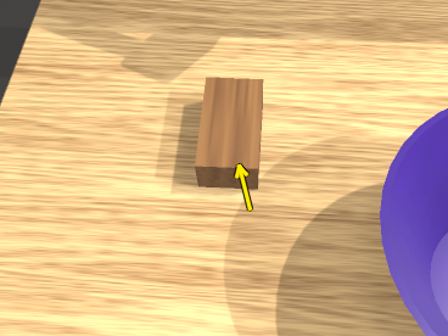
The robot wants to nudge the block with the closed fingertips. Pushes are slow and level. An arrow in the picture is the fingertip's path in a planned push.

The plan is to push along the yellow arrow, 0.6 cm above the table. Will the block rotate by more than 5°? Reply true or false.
false
